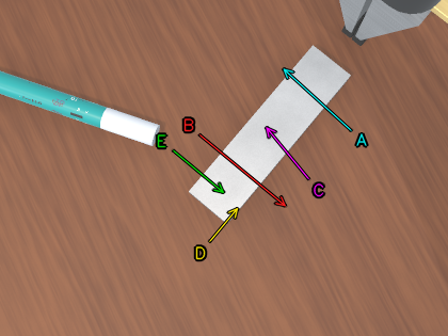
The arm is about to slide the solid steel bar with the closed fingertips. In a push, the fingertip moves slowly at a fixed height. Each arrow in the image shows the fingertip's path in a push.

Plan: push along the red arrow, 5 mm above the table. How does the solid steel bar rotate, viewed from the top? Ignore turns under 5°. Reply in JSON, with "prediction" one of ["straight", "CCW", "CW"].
{"prediction": "CCW"}
